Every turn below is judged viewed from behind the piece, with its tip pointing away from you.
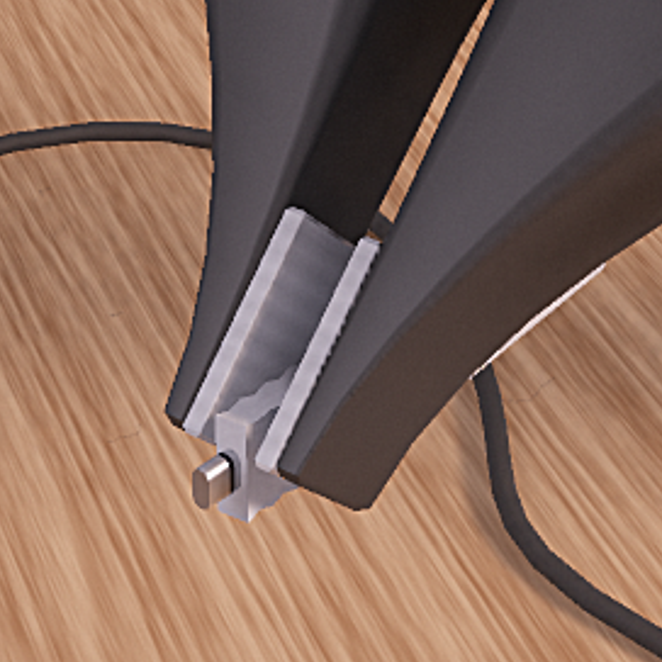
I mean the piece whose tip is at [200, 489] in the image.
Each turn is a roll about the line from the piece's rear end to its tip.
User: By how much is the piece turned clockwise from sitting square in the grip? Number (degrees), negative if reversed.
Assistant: 6
